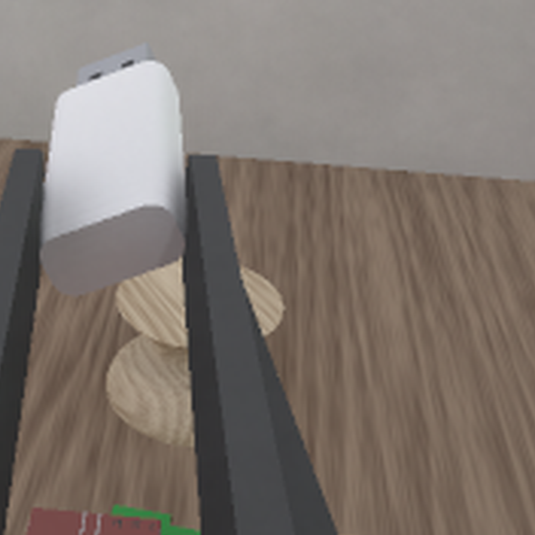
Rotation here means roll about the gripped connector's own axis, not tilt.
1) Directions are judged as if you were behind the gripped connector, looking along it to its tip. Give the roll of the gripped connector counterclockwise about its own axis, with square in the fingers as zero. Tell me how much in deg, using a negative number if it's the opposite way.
25
